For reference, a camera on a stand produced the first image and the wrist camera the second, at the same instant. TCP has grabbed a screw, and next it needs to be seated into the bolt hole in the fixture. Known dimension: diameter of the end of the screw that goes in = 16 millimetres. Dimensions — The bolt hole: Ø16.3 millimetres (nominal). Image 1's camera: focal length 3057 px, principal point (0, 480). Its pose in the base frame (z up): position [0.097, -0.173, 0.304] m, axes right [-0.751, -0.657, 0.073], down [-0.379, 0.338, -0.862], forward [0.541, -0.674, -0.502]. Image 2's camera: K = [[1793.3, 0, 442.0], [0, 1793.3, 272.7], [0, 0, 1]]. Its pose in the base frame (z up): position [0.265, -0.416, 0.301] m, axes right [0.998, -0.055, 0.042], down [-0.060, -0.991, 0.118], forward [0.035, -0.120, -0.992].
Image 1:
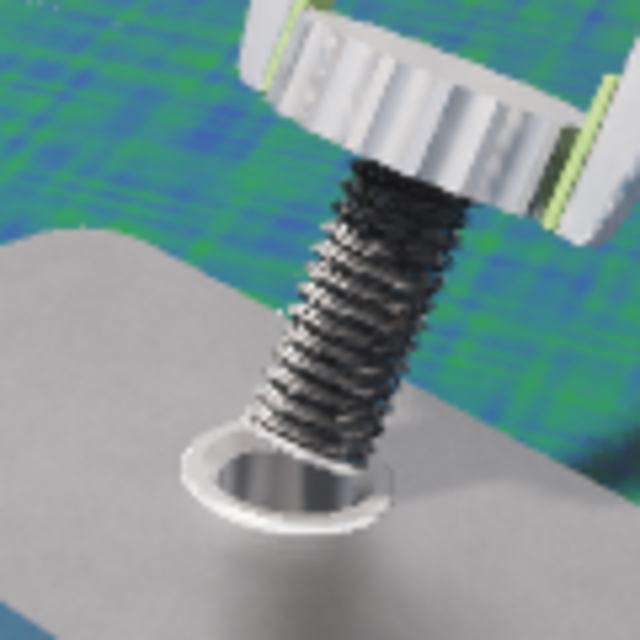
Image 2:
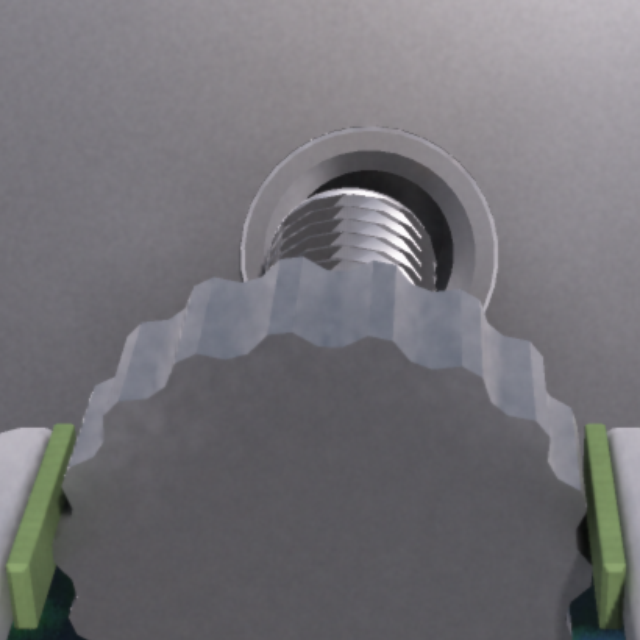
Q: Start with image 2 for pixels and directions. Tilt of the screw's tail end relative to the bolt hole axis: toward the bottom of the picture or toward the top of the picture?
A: Down
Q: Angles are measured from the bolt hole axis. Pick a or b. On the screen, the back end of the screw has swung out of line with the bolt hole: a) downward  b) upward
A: a
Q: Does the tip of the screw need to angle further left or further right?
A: Further left
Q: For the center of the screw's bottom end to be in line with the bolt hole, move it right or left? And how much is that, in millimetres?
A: 2 mm right
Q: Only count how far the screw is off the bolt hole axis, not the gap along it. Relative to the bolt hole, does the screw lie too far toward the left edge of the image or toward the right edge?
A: It lies too far toward the left edge.
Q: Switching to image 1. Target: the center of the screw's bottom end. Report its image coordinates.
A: (304, 446)
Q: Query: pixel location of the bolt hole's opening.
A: (289, 469)
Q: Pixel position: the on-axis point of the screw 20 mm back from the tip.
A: (370, 287)
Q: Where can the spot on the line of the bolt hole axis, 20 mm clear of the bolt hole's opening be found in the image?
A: (310, 316)
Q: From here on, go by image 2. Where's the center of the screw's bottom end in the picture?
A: (352, 259)
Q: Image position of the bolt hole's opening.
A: (369, 256)
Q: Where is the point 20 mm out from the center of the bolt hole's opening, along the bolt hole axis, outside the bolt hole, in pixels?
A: (370, 281)
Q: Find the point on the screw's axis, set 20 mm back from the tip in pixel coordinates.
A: (341, 371)
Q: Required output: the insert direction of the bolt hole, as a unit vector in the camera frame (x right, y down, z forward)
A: [-0.04, -0.12, 0.99]
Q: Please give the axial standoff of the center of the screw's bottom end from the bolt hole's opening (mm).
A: 4
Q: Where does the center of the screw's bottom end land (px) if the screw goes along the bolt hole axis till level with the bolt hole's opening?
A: (352, 255)
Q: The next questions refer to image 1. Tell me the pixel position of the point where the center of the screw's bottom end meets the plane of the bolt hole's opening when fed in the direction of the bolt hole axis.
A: (300, 475)
